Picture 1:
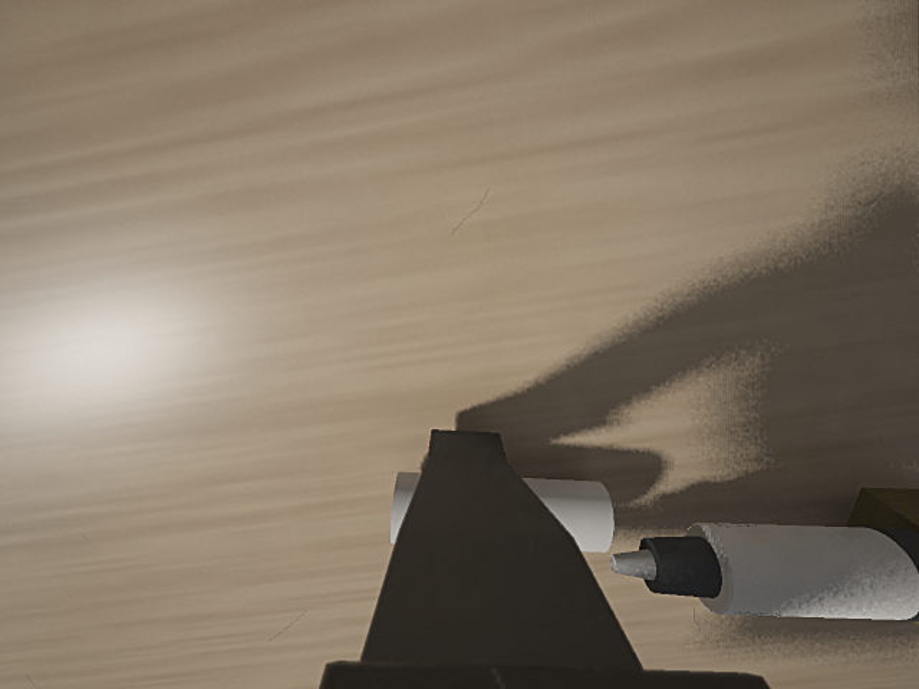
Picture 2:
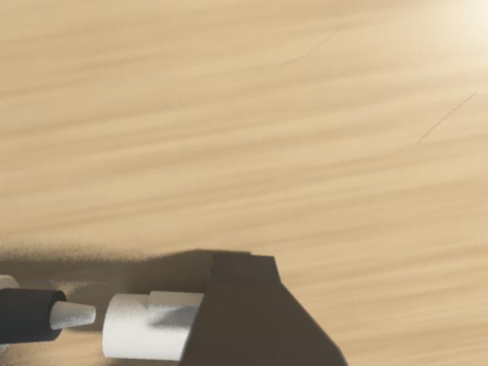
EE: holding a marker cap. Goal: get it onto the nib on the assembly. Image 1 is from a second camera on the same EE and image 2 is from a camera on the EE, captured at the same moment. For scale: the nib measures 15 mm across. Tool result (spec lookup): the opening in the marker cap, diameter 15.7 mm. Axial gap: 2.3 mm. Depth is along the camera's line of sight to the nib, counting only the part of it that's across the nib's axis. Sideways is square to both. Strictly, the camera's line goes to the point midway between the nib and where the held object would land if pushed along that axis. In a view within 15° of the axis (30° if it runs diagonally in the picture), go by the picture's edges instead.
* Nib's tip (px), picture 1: (613, 563)
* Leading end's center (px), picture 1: (600, 515)
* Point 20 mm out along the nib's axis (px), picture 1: (540, 561)
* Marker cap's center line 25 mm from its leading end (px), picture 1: (513, 511)
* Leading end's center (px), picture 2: (112, 324)
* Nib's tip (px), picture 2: (92, 314)
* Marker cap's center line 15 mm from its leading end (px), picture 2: (160, 326)
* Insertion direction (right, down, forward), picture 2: [-1.00, -0.01, -0.06]
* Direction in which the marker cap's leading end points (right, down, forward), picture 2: [-1.00, -0.06, -0.04]
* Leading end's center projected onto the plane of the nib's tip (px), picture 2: (104, 324)
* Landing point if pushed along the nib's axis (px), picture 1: (609, 516)
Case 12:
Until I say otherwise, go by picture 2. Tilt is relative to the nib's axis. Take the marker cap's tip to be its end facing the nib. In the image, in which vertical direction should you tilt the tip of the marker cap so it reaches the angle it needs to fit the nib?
Down
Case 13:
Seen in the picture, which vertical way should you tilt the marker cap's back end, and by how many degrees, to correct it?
Up, 3°
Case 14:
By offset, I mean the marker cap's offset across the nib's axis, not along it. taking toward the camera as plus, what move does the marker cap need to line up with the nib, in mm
+11.6 mm
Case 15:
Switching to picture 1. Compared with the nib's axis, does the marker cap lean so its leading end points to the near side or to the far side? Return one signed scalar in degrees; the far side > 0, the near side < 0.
3
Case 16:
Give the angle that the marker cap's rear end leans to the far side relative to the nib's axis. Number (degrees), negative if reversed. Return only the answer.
-3
